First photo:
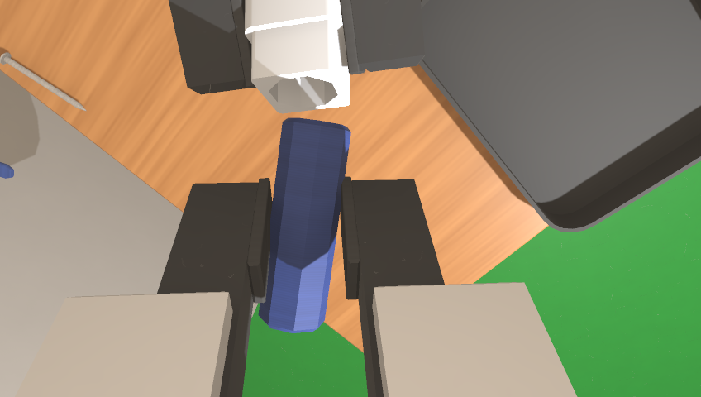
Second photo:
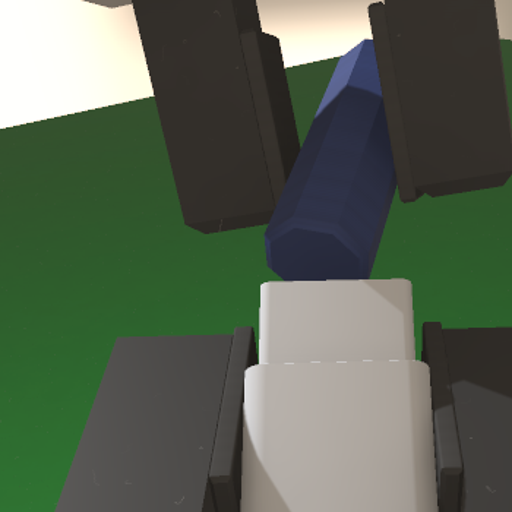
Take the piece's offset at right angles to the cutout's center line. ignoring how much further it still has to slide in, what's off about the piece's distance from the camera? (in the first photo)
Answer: it's too close

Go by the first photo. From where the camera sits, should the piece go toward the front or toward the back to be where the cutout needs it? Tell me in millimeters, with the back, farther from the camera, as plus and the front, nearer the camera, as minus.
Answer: +1 mm

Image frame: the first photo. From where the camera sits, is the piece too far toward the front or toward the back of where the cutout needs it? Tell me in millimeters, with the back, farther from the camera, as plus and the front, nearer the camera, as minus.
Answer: -1 mm

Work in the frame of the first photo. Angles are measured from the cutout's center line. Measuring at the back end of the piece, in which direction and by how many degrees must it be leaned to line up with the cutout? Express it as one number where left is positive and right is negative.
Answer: -9°

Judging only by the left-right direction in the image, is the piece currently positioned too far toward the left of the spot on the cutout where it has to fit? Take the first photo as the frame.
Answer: No

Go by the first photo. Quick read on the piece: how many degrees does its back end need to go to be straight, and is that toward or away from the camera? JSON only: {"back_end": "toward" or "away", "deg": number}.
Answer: {"back_end": "toward", "deg": 20}
